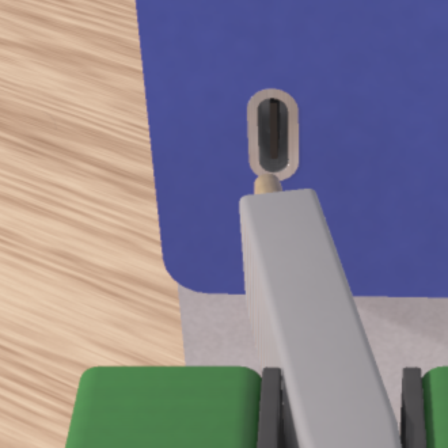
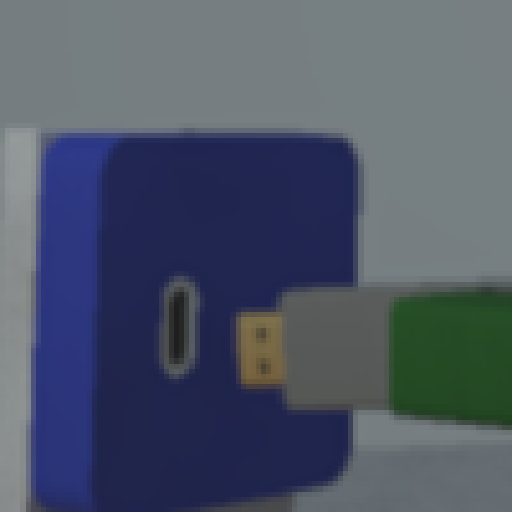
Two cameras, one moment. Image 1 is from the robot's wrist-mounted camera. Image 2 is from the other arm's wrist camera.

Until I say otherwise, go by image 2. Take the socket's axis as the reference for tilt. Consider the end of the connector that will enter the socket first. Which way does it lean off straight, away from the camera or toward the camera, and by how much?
Toward the camera, 10°

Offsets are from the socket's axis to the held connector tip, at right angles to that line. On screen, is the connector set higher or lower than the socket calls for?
lower

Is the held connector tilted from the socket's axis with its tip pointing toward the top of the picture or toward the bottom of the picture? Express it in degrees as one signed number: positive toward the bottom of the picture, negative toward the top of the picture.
7

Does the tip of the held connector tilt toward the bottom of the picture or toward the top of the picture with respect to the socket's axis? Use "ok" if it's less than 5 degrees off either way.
down
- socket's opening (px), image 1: (273, 136)
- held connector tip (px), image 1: (268, 210)
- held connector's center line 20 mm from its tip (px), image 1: (303, 331)
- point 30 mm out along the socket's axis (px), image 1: (257, 334)
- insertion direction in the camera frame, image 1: [0.00, -0.70, 0.71]
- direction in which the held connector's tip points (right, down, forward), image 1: [-0.19, -0.62, 0.76]
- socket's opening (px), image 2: (178, 327)
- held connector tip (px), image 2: (243, 350)
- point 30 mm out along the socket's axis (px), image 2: (382, 349)
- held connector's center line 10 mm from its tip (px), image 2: (322, 347)
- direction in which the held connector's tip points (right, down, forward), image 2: [-0.91, 0.09, 0.41]
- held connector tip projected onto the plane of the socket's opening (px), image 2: (177, 342)
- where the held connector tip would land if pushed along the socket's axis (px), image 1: (272, 150)
